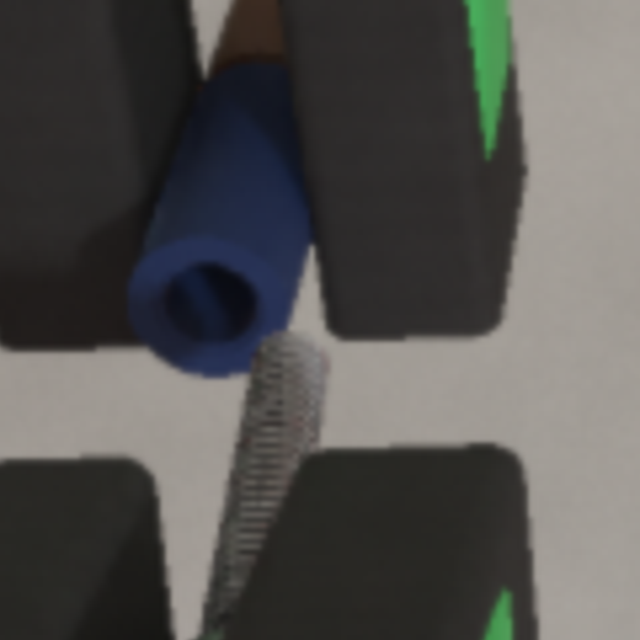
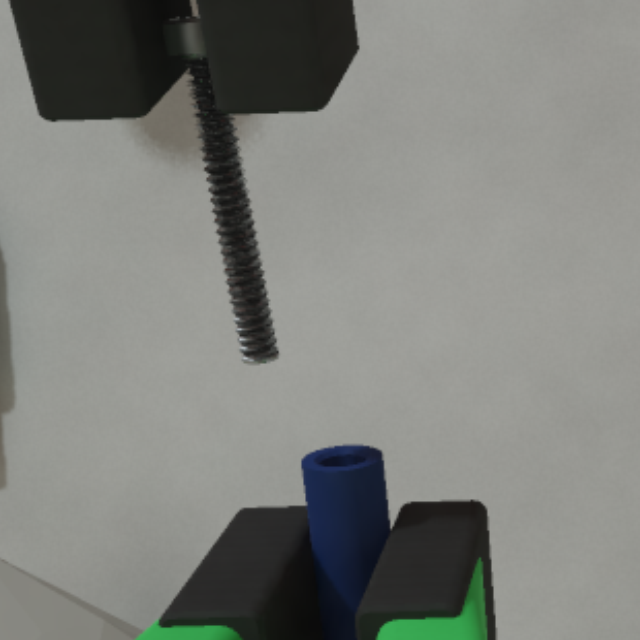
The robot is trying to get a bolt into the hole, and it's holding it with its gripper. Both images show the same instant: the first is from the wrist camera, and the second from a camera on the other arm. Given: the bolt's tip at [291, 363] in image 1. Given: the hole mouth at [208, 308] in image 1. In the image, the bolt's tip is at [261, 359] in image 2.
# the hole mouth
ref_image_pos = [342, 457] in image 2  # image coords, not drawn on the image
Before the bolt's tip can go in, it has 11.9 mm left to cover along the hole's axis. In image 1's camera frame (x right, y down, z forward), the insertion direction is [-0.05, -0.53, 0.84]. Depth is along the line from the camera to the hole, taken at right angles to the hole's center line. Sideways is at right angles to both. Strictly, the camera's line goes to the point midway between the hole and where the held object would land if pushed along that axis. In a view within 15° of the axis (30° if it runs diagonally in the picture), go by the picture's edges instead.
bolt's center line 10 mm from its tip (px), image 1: [274, 462]
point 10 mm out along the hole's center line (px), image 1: [179, 402]
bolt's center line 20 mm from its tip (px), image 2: [222, 159]
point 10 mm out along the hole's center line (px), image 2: [331, 367]
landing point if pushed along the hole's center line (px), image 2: [275, 469]
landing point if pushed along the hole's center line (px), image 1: [320, 252]
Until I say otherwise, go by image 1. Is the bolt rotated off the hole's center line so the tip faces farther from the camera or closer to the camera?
farther
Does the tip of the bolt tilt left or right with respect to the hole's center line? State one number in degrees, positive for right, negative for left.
-2
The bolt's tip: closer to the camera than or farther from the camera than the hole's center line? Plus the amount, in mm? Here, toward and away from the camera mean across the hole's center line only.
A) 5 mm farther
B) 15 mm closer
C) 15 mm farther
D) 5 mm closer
D
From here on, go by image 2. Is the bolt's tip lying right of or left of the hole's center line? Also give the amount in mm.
7 mm left
